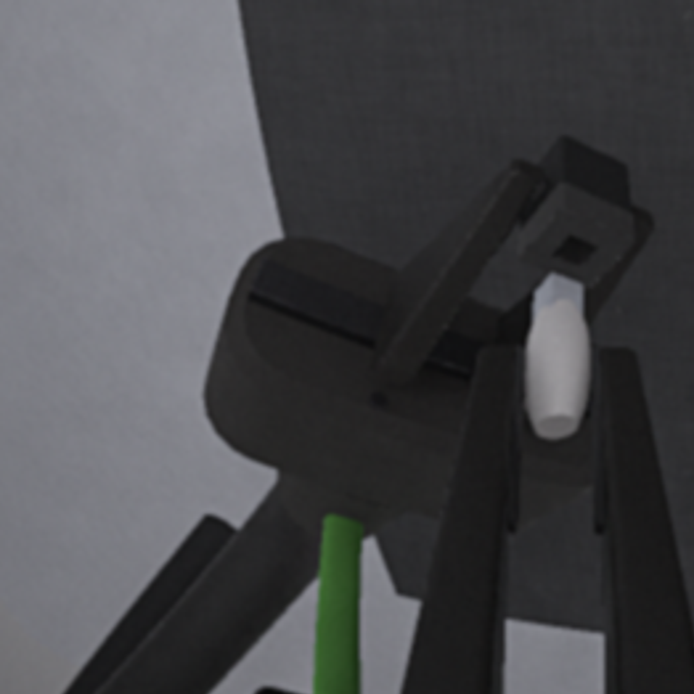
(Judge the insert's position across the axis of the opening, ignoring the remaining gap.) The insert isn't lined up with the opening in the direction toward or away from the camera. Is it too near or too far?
Too far
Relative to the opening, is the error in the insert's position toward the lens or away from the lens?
Away from the lens
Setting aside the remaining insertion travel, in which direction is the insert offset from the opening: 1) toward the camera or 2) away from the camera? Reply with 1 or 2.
2
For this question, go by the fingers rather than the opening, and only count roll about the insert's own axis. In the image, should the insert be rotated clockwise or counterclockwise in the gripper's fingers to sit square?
counterclockwise
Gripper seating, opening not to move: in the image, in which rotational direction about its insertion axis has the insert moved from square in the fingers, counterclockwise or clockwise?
Clockwise
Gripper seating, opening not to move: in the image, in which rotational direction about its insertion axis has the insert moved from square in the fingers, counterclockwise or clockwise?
Clockwise
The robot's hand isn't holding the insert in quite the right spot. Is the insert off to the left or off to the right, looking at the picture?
It's off to the left.
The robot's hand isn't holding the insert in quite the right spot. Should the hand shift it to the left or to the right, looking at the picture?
It should shift it to the right.
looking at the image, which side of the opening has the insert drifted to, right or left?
left
